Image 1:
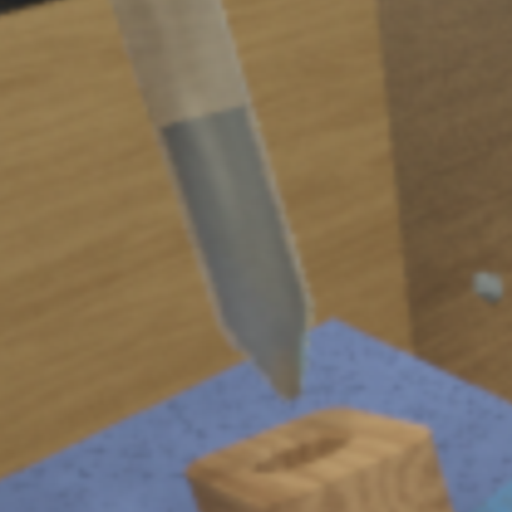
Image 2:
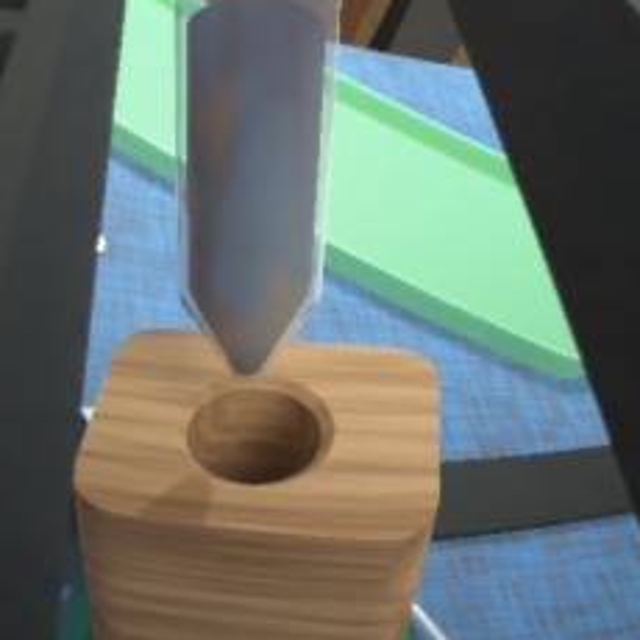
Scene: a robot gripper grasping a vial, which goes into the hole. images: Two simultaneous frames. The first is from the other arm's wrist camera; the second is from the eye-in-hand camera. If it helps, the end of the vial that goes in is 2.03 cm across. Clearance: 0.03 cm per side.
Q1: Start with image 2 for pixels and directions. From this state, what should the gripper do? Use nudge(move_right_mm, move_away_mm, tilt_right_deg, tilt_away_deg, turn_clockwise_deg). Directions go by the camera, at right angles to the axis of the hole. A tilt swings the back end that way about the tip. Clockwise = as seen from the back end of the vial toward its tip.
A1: nudge(1.6, -3.0, 0, 0, 0)
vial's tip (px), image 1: (292, 397)
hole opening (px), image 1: (299, 450)
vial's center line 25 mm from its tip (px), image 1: (257, 288)
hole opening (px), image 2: (254, 428)
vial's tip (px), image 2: (246, 369)
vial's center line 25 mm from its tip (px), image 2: (250, 251)
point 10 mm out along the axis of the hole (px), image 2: (256, 388)
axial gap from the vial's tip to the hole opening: 11 mm
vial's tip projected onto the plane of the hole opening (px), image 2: (244, 414)
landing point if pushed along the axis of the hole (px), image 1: (307, 444)
